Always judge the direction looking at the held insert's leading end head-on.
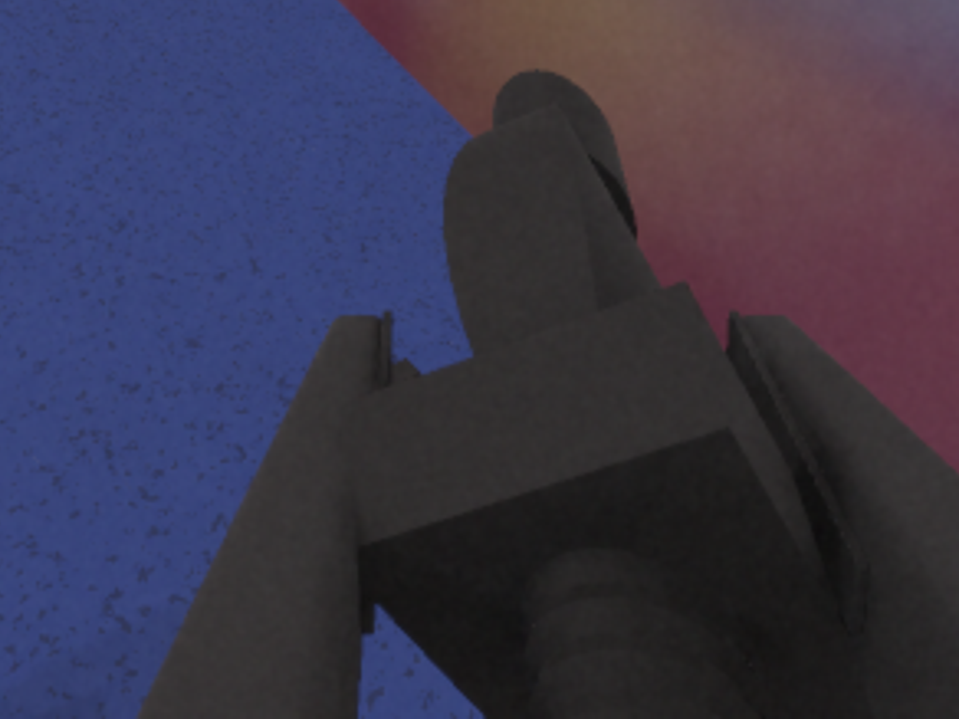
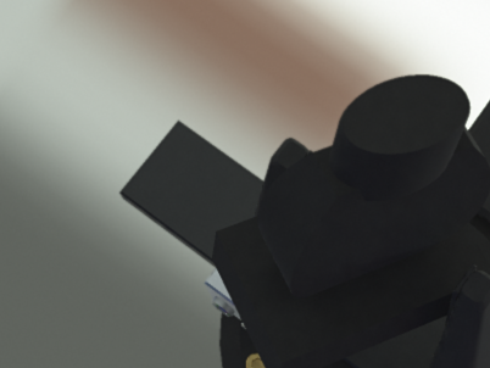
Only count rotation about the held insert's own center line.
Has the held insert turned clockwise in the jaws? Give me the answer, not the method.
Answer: Yes
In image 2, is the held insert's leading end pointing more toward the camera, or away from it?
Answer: Toward
